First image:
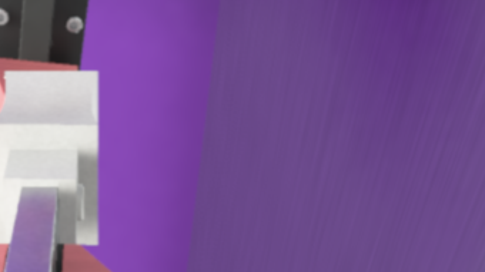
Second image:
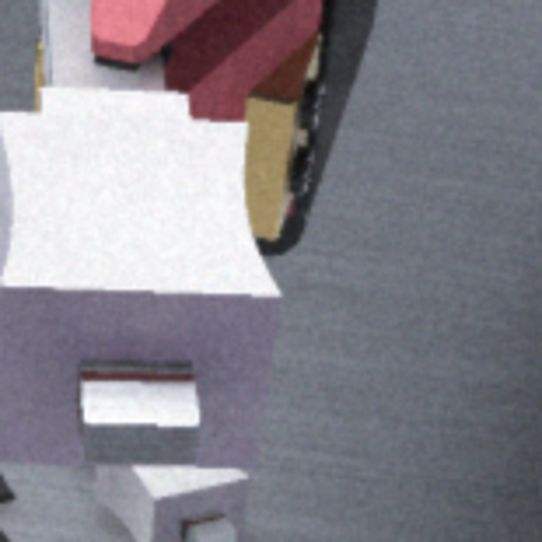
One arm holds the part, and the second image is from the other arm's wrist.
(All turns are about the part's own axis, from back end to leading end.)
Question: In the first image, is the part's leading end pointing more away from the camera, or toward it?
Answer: away
